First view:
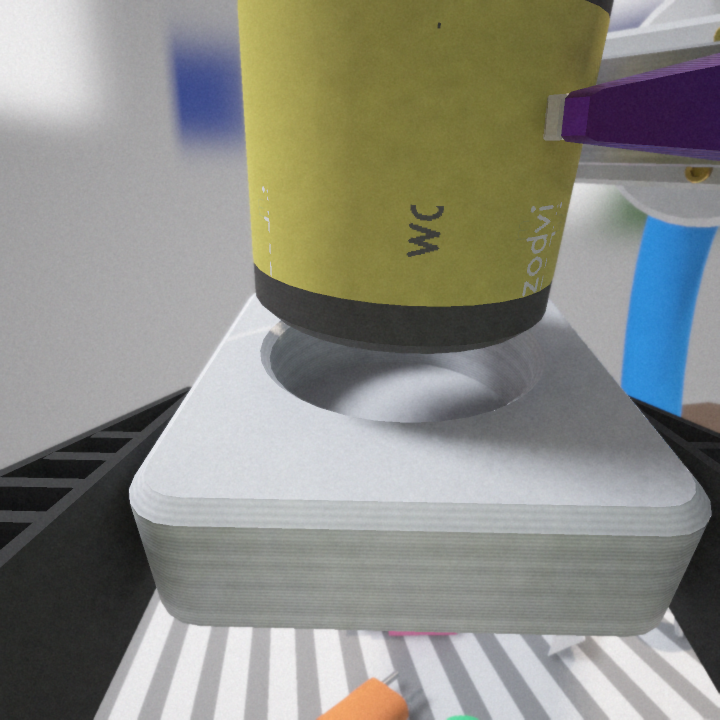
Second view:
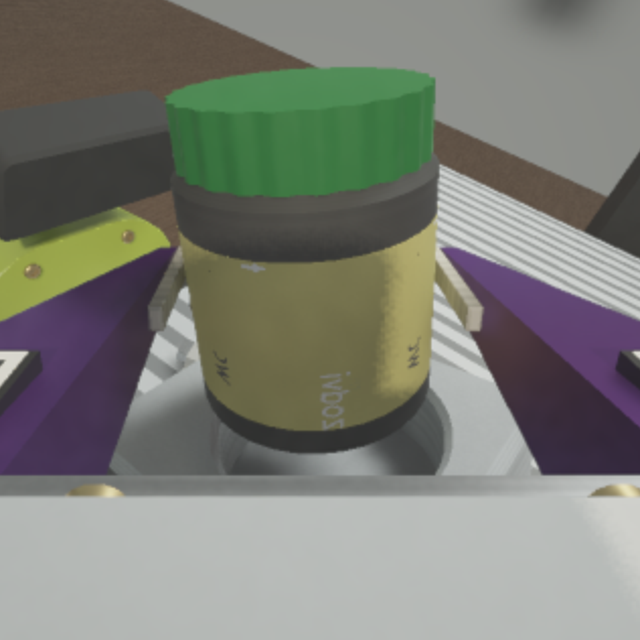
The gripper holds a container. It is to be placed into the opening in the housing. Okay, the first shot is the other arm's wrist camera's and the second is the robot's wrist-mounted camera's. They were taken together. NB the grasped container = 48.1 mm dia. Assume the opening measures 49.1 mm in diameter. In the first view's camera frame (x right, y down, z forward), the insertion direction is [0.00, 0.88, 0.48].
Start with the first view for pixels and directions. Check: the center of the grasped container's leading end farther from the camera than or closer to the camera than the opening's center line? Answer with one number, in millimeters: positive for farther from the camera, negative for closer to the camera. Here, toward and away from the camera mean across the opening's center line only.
-4
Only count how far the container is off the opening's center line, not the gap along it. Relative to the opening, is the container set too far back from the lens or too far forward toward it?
Too far forward toward the lens, 4 mm.
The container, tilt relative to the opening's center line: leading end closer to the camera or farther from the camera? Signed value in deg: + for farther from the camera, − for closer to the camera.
-2
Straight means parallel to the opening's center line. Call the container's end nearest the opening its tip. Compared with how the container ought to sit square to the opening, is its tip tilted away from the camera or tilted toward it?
Toward it
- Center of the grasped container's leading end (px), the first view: (398, 298)
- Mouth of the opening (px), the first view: (401, 341)
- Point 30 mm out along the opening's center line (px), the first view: (407, 172)
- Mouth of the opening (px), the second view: (328, 419)
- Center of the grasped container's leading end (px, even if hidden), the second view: (315, 373)
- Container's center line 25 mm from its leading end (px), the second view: (309, 272)
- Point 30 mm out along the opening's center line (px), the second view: (321, 297)
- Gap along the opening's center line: 10 mm
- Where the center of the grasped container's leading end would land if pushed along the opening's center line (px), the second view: (318, 410)
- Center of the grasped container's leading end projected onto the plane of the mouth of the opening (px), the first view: (396, 350)
